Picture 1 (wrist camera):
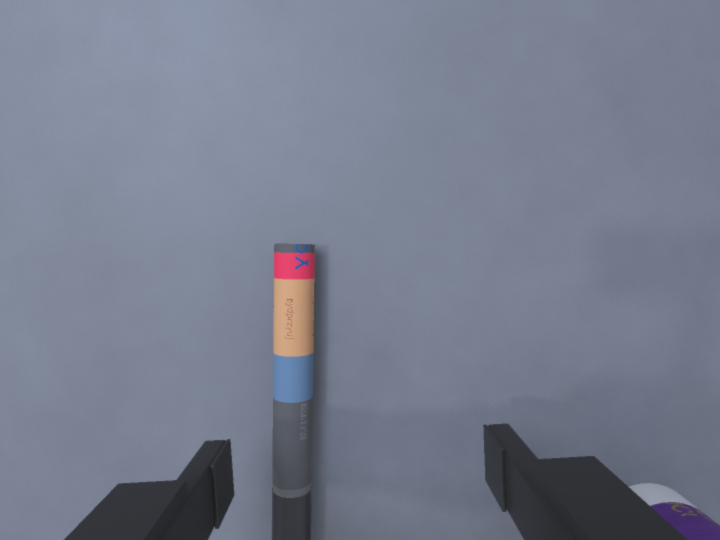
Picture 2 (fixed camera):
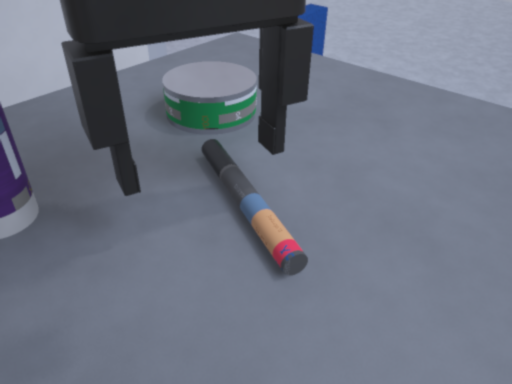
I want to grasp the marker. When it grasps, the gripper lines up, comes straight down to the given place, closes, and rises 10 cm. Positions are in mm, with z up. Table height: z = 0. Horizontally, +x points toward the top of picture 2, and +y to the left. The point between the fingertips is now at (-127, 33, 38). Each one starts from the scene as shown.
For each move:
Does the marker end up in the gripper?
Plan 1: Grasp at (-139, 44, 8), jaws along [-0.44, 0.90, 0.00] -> No
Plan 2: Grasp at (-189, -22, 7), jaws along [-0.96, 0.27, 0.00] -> No
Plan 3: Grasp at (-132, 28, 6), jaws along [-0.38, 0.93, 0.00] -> Yes
